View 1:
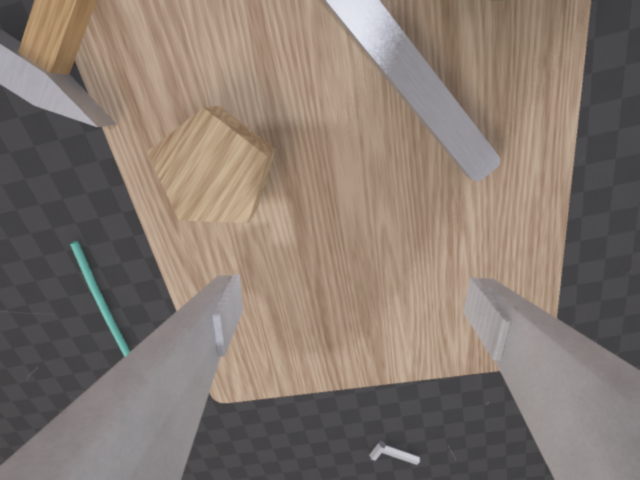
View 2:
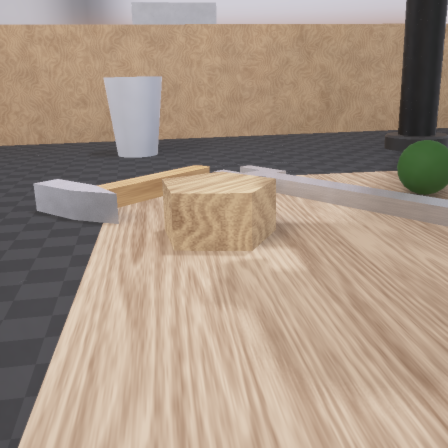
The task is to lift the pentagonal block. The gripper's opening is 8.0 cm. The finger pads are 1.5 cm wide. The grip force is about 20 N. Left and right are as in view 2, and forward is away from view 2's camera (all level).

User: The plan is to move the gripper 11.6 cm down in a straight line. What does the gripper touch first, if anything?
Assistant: Nothing
